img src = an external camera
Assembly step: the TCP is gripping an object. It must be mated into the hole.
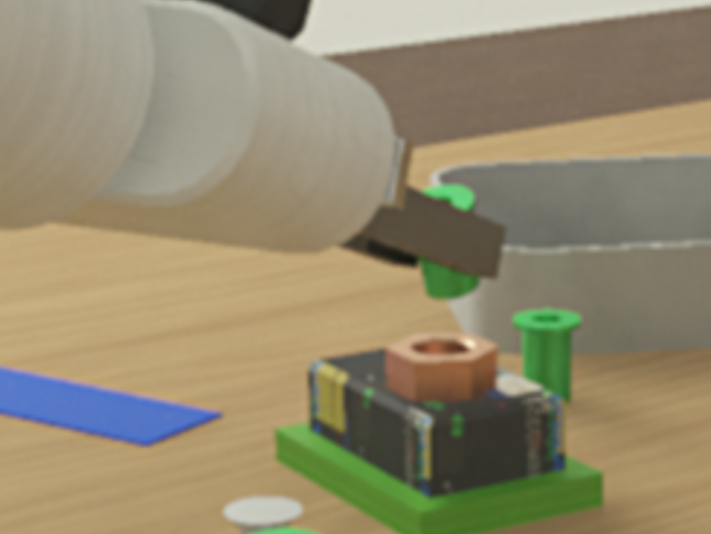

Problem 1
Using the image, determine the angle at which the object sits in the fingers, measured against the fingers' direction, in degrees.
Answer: 50
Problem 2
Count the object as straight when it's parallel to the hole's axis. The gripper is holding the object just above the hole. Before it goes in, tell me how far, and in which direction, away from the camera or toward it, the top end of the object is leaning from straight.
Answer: 14 degrees, toward the camera
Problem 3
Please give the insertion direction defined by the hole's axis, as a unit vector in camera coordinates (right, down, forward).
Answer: [0.00, 0.98, 0.20]
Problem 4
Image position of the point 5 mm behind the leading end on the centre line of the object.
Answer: (449, 270)
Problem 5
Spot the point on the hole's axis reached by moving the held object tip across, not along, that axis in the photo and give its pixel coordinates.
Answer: (441, 291)
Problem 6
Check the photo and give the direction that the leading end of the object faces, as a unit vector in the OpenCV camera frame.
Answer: [0.16, 0.89, 0.44]
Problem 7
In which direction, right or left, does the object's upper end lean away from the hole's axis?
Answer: left
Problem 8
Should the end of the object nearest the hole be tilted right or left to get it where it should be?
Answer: left
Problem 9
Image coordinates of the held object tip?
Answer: (452, 286)
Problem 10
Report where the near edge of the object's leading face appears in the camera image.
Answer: (453, 299)
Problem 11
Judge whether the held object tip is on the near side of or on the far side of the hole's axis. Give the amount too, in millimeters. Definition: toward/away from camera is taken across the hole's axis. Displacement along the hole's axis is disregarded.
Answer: Can't tell exactly from this view: somewhere between 4.0 mm to the near side and 8.0 mm to the far side. I'd look again from closer, or from another side.
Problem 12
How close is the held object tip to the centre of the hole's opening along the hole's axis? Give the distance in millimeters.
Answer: 15.5 mm
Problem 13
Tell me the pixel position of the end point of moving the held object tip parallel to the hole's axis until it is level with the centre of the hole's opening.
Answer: (453, 340)
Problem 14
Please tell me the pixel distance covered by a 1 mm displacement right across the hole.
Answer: 3.7
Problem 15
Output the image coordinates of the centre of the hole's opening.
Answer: (442, 346)
